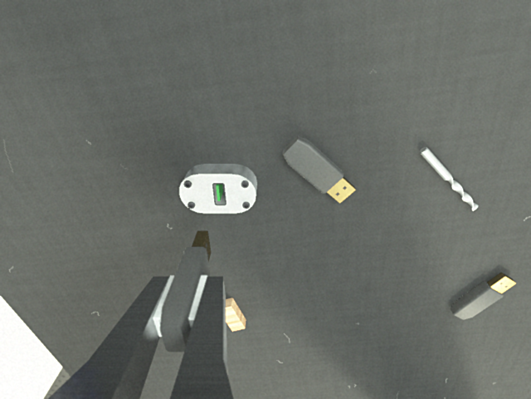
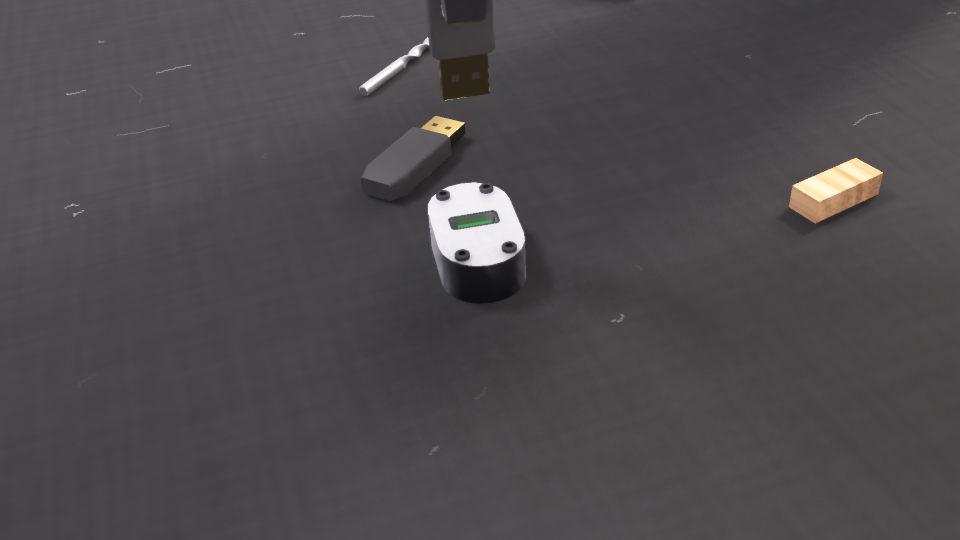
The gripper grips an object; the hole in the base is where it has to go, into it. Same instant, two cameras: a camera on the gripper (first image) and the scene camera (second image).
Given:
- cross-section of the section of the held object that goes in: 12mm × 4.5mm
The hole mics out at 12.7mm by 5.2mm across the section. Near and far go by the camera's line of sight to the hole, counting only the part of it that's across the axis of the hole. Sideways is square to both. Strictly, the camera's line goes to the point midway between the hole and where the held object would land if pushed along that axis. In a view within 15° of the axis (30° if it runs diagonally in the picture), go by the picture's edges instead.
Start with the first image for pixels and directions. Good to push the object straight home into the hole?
Yes. It's lined up and straight, so guide it straight in.
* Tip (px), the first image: (204, 241)
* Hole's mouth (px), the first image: (219, 194)
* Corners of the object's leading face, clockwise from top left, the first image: (197, 230), (208, 230), (211, 252), (200, 252)
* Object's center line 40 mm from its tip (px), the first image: (177, 325)
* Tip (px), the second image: (465, 93)
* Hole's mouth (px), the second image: (474, 220)
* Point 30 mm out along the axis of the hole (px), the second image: (467, 126)
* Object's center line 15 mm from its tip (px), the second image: (461, 38)
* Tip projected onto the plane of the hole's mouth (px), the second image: (474, 219)
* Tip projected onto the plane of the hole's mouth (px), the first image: (219, 194)
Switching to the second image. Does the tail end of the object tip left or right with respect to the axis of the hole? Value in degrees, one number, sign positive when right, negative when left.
0
